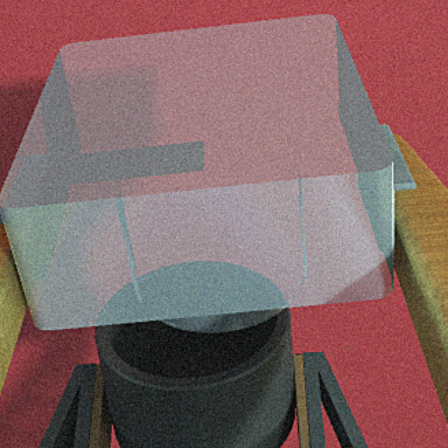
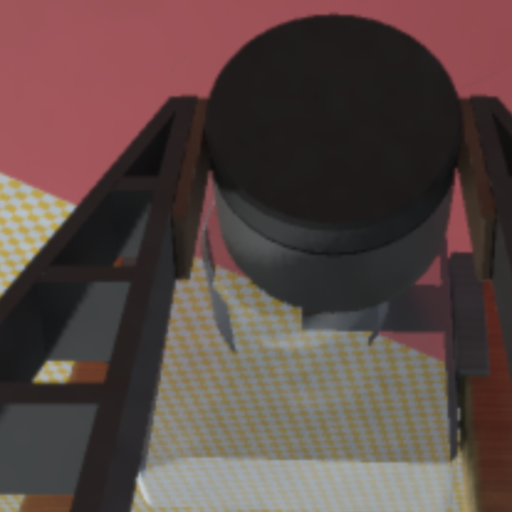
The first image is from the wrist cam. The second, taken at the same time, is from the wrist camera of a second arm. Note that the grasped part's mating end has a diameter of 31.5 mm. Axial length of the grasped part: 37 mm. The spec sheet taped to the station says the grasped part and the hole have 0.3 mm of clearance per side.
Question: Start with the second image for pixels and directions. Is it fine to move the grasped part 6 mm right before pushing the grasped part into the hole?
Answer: Yes. It's already straight, so go ahead.

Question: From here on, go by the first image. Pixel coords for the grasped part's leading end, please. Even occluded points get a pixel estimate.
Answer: (220, 276)

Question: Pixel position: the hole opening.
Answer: (192, 317)

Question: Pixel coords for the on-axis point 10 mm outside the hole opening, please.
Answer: (186, 274)

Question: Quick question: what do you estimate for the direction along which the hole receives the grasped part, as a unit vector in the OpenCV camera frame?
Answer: [0.10, 0.87, 0.48]

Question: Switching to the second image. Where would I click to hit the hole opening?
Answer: (333, 199)

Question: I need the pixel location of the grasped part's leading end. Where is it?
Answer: (296, 229)

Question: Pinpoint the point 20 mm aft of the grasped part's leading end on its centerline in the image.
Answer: (301, 290)

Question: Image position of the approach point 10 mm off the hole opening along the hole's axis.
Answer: (333, 232)

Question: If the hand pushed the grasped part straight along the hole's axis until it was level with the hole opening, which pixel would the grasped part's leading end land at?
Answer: (294, 199)

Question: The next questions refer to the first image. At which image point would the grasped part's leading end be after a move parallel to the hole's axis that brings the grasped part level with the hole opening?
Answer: (224, 315)
